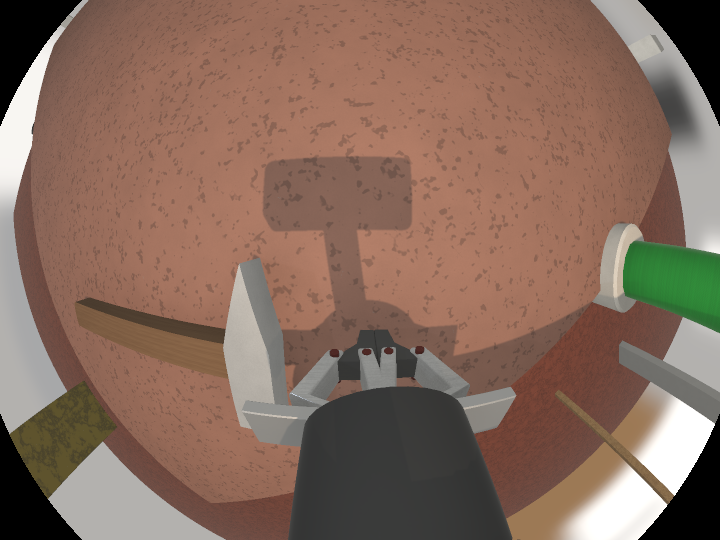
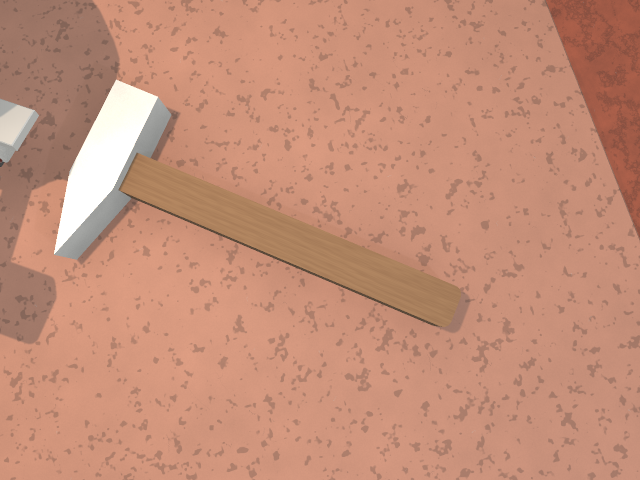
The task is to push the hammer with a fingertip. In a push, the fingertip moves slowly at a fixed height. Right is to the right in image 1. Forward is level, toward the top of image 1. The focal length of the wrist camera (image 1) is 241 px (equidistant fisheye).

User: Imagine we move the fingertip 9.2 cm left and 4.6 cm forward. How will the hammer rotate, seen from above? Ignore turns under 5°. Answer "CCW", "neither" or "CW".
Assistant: CCW

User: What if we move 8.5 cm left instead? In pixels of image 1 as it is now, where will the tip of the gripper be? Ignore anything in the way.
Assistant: (232, 333)

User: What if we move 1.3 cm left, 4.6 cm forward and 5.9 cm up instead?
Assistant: (344, 277)
